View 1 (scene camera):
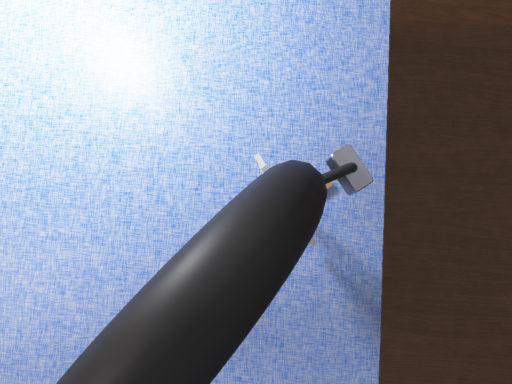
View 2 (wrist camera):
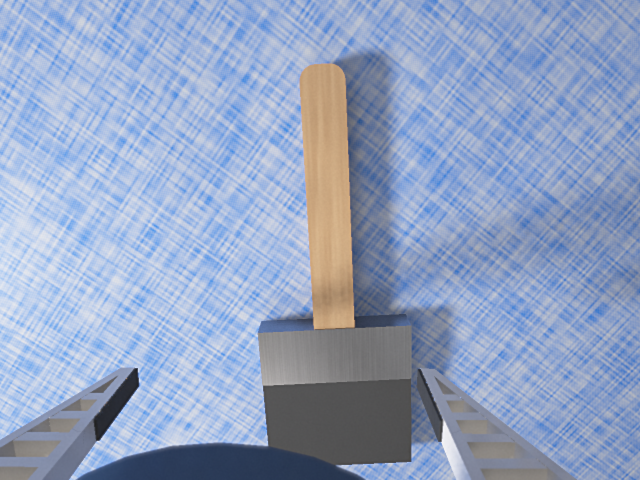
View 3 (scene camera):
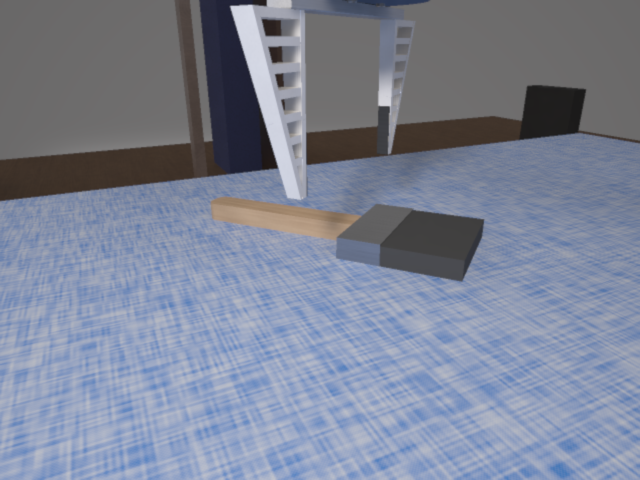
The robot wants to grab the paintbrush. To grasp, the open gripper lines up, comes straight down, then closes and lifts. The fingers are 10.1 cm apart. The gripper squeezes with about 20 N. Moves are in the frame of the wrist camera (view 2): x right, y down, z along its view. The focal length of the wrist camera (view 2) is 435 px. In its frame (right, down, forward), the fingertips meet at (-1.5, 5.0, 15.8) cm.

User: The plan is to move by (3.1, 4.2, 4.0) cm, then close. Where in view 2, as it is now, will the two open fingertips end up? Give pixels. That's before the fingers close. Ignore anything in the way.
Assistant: (244, 441) and (466, 441)

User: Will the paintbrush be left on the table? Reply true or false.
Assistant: true

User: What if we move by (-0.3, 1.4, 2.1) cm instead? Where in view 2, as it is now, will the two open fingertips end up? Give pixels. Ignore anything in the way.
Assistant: (152, 393) and (396, 394)

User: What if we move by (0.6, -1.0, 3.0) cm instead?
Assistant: (181, 333) and (415, 334)
